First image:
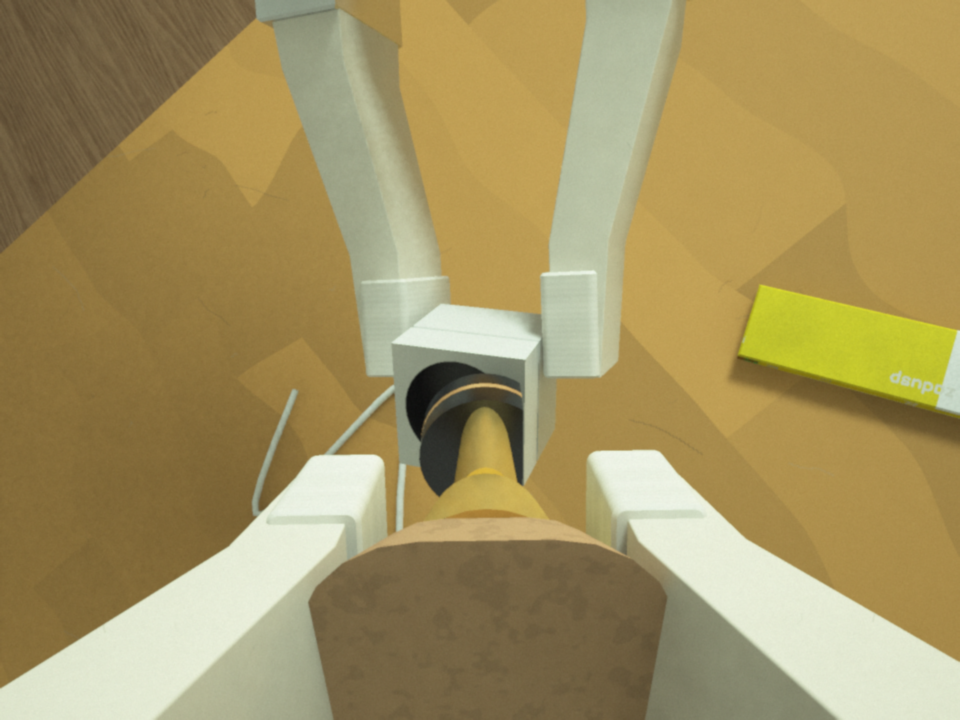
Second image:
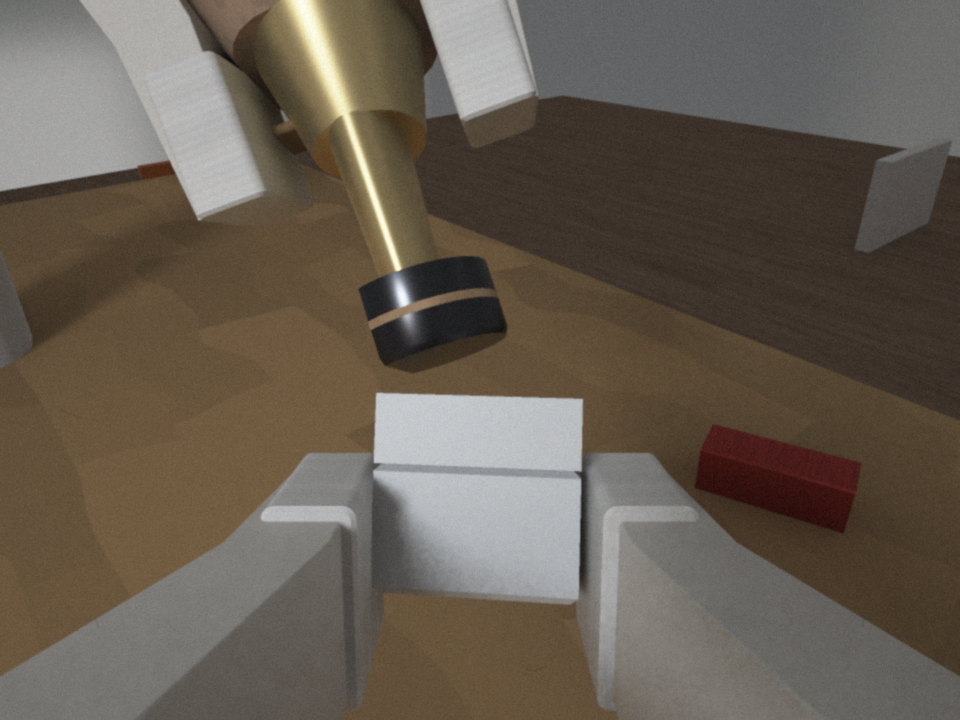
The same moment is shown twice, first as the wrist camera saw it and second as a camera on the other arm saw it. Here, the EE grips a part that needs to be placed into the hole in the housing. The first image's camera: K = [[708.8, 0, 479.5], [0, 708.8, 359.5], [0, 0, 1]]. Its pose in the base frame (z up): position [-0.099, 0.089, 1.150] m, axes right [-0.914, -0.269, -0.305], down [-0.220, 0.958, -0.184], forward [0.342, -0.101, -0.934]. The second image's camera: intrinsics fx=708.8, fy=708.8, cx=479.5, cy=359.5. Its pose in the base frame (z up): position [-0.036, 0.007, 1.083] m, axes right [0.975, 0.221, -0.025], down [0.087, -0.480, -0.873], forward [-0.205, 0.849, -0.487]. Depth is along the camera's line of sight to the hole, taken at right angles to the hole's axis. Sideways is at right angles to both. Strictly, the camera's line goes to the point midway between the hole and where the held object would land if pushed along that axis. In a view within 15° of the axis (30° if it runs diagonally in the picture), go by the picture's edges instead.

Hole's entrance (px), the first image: (458, 415)
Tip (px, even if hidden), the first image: (484, 425)
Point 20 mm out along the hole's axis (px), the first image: (410, 471)
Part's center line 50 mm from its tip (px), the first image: (488, 661)
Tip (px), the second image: (438, 357)
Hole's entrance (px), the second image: (488, 396)
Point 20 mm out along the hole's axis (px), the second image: (492, 251)
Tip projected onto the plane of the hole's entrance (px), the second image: (436, 395)
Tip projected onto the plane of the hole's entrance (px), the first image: (494, 412)
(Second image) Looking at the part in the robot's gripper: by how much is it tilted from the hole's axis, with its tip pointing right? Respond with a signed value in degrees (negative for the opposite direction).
+19
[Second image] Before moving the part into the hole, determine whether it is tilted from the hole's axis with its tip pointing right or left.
Right
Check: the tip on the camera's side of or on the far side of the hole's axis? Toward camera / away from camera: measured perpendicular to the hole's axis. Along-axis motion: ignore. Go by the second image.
Camera's side
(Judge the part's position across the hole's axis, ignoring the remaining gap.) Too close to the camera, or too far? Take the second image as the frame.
Too close.
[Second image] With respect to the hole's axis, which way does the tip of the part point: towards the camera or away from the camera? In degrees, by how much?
Towards, 4°
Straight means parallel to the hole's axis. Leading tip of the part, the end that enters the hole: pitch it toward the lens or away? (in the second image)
Away
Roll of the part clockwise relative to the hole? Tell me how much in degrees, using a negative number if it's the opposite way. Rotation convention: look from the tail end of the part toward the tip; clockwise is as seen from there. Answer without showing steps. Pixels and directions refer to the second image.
0
